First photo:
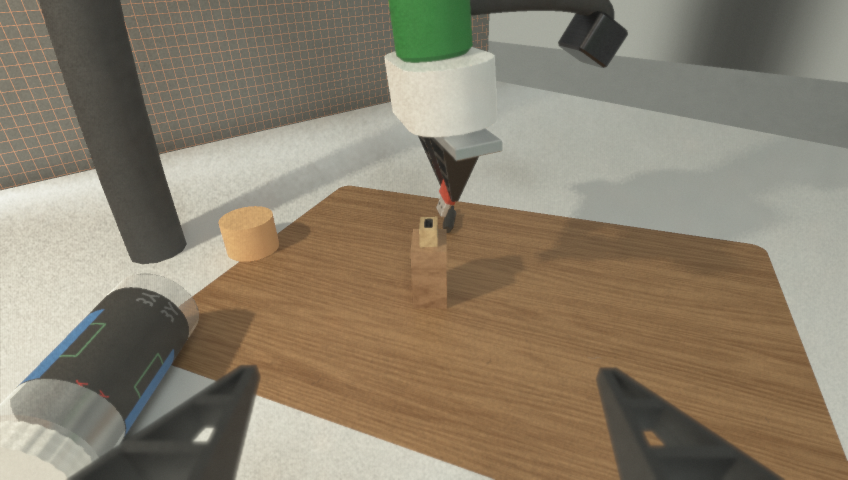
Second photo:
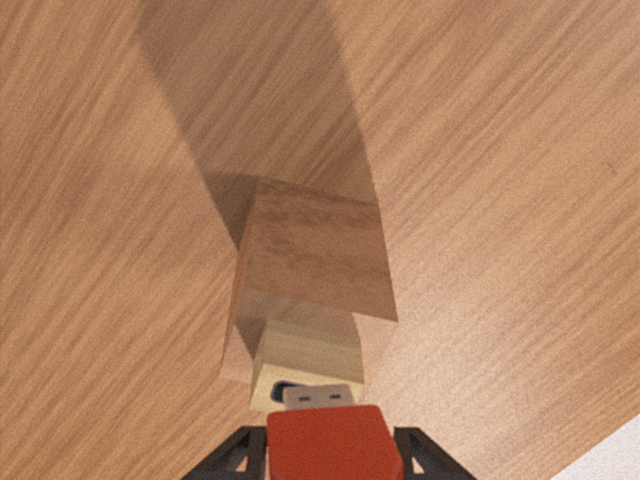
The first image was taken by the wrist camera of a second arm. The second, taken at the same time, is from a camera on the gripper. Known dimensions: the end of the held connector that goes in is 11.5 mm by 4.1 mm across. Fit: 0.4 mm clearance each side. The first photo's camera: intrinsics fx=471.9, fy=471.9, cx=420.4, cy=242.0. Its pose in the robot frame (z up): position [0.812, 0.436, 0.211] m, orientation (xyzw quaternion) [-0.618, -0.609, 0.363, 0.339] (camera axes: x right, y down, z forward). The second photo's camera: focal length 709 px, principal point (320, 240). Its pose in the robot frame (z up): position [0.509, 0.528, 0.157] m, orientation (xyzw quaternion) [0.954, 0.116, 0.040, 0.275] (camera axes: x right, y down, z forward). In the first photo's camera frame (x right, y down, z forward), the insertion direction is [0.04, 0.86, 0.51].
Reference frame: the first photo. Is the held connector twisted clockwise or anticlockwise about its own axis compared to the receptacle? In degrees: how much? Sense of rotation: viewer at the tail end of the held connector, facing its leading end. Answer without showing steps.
Anticlockwise, 17°
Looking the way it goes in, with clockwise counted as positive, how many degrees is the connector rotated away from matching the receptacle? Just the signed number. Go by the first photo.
-17
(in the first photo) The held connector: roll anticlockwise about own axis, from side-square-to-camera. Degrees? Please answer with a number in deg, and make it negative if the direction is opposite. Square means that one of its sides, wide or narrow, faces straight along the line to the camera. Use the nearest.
26
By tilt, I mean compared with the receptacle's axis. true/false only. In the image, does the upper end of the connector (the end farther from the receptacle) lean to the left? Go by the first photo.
false
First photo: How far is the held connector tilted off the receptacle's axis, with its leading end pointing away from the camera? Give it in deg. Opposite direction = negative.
0
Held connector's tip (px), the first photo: (440, 212)
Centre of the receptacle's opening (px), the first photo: (428, 223)
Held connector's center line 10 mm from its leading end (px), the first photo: (445, 199)
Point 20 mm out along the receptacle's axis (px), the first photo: (427, 196)
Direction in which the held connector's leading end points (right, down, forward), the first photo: [-0.31, 0.81, 0.49]
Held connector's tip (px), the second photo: (317, 395)
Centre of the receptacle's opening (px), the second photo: (306, 396)
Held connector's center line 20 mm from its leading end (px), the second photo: (330, 455)
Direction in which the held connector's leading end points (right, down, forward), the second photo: [-0.10, -0.22, 0.97]
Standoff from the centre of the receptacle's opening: 8.0 mm
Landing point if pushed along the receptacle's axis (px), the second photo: (316, 363)
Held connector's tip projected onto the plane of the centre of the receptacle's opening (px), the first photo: (441, 222)
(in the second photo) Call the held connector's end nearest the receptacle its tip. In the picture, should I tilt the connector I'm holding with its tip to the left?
No
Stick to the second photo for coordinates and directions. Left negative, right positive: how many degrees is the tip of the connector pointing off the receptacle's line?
-5°
